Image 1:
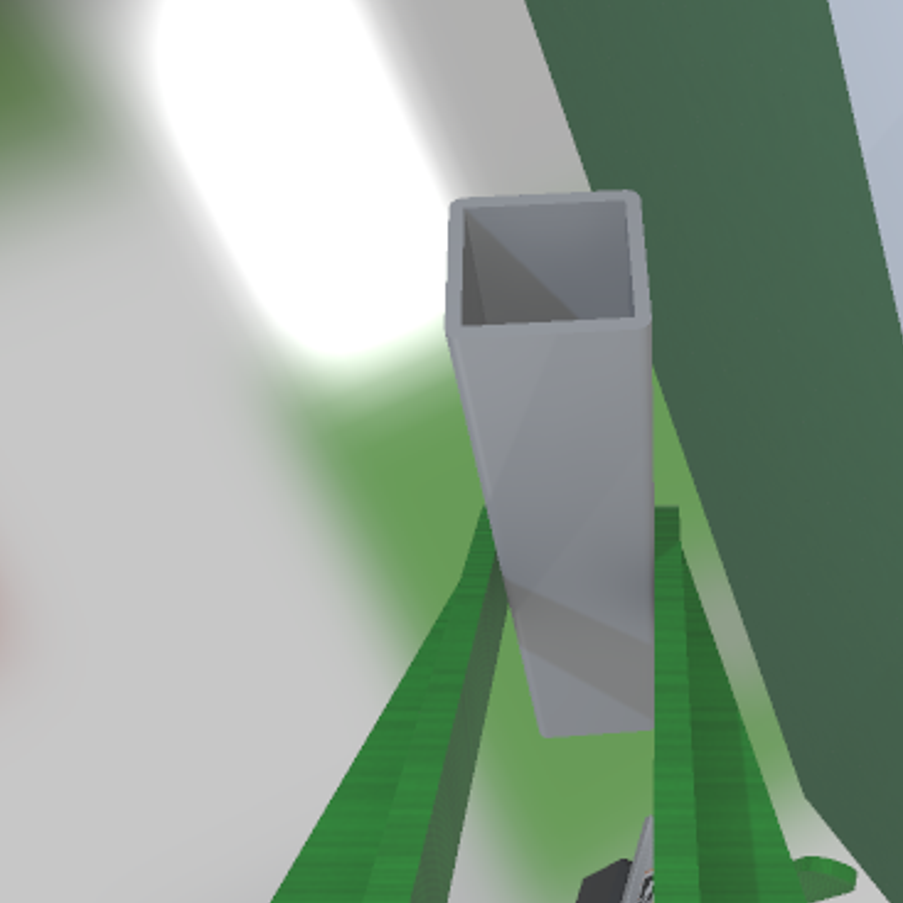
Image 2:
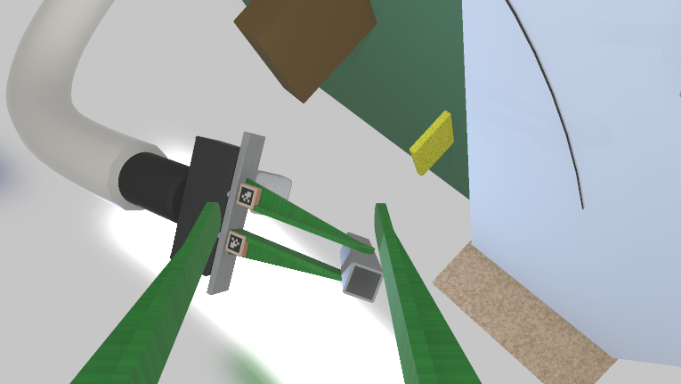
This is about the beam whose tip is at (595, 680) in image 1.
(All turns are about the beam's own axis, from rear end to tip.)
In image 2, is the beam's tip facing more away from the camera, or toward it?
toward
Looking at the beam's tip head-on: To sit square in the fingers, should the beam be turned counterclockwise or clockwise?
counterclockwise
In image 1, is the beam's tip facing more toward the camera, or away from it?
away
